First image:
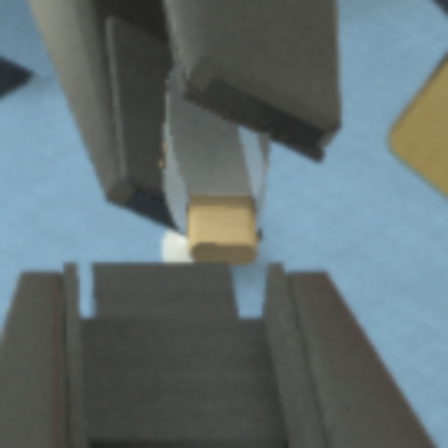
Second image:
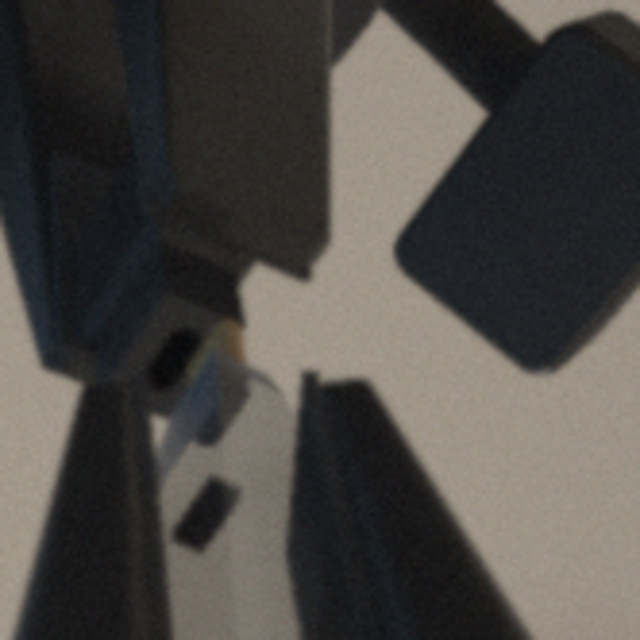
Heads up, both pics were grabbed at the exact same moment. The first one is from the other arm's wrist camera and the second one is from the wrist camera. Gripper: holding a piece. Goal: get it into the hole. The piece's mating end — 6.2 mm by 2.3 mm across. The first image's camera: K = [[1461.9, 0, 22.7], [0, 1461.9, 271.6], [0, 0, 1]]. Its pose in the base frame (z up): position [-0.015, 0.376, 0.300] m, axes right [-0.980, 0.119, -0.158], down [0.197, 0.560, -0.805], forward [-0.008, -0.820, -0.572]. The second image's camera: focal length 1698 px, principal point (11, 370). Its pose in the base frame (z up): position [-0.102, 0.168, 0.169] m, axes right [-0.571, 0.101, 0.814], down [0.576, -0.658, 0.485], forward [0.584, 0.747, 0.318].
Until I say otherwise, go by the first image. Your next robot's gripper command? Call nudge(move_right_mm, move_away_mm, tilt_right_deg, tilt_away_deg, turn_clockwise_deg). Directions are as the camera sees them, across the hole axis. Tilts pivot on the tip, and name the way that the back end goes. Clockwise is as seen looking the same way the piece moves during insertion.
nudge(-6.2, -1.4, -4, -7, 0)

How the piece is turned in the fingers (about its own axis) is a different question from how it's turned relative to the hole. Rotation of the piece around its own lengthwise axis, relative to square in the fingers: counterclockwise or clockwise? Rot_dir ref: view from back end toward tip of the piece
clockwise
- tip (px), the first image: (223, 253)
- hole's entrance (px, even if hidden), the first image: (157, 297)
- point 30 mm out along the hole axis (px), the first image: (136, 116)
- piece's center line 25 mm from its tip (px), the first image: (215, 133)
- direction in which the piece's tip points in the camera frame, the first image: [-0.09, 0.51, -0.86]
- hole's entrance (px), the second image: (172, 360)
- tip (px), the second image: (215, 350)
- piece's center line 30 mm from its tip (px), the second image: (233, 576)
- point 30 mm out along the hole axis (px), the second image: (202, 614)
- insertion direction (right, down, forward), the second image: [0.01, -0.59, 0.80]
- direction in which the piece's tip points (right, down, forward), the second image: [0.07, -0.49, 0.87]
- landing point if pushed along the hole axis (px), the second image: (208, 303)
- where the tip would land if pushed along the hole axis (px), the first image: (231, 299)

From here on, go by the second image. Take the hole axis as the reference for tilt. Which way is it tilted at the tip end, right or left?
right

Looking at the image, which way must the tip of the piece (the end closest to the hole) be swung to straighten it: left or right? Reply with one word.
left
